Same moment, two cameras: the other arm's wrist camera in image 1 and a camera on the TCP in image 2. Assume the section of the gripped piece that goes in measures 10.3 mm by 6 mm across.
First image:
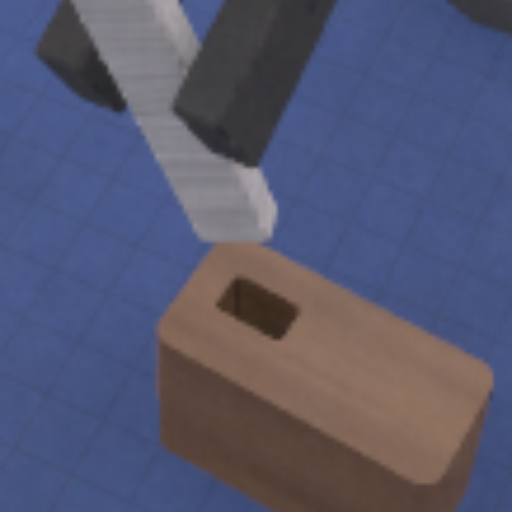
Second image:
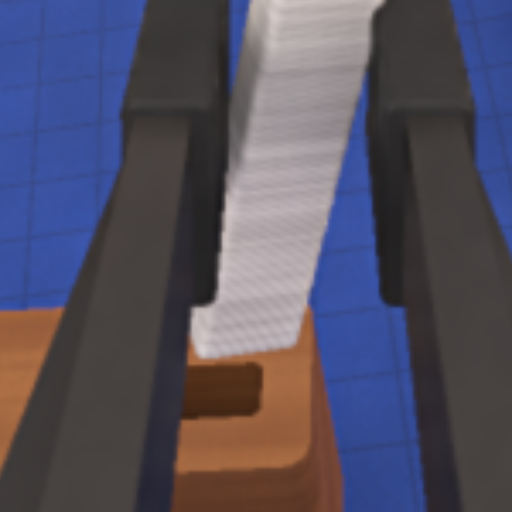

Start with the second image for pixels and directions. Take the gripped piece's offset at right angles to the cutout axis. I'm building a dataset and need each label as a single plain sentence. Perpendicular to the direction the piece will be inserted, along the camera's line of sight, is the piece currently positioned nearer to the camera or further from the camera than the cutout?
It is positioned nearer to the camera.
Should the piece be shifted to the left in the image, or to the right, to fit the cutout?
It should be shifted to the left.
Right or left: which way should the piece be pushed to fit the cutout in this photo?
It should be pushed to the left.
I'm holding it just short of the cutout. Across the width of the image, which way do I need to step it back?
To the left.
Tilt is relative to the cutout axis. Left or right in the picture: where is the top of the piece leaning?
Right
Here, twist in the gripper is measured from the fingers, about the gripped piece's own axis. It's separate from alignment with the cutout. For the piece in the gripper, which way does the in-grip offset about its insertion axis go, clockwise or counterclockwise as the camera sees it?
counterclockwise
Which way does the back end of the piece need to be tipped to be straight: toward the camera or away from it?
The back end needs to be tipped toward the camera.
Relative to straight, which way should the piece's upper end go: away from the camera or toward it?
Its upper end should go toward the camera.
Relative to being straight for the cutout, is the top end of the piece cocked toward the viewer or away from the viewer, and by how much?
Away from the viewer, 2°
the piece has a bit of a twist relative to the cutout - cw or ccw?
ccw
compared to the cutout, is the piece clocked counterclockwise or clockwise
counterclockwise
